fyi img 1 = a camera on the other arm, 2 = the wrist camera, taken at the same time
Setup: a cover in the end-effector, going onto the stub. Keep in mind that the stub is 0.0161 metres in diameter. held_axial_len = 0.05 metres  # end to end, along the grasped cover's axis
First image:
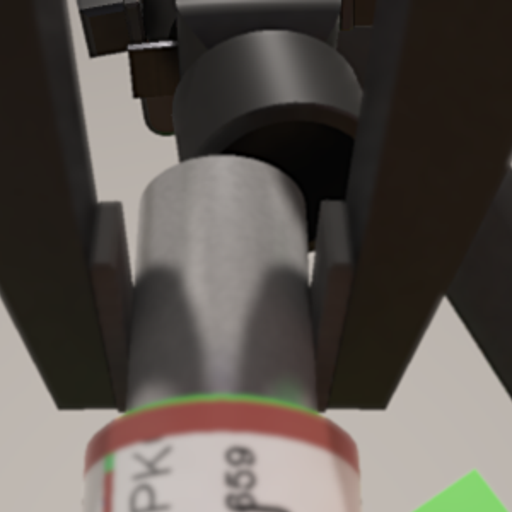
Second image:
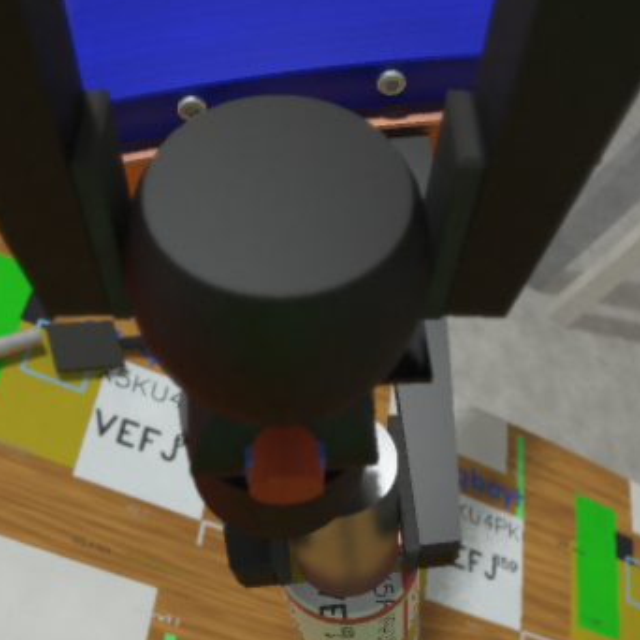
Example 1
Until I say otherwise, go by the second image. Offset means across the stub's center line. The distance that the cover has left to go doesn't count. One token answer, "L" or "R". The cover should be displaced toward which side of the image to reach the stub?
R
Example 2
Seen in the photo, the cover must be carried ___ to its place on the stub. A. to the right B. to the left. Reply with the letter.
A
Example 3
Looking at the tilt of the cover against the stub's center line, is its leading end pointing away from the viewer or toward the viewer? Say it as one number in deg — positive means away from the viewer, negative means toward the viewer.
8.2
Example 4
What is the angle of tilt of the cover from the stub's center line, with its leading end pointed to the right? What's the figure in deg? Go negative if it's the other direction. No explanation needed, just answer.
-6.2
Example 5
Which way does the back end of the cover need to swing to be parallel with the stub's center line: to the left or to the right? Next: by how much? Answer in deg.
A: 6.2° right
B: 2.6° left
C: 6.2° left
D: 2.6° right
C
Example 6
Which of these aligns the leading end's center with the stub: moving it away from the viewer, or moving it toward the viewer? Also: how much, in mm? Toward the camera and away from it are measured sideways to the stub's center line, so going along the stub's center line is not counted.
away, 0.5 mm
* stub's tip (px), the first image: [221, 211]
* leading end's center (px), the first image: [289, 187]
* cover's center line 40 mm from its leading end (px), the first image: [237, 9]
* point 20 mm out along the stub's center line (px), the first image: [221, 82]
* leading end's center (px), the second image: [277, 457]
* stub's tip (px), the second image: [334, 461]
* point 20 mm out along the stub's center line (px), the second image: [320, 369]
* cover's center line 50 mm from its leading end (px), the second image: [277, 187]
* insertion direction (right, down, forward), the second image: [0.12, 0.45, 0.88]
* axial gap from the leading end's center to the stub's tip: 4.5 mm
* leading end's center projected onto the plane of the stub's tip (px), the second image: [281, 475]
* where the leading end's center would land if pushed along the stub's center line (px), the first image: [291, 220]
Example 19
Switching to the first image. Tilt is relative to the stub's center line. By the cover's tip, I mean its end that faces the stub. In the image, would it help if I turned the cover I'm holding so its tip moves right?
No
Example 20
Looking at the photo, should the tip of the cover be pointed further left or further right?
It should be pointed further left.
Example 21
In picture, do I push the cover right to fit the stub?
No
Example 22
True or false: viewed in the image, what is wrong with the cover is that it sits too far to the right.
True
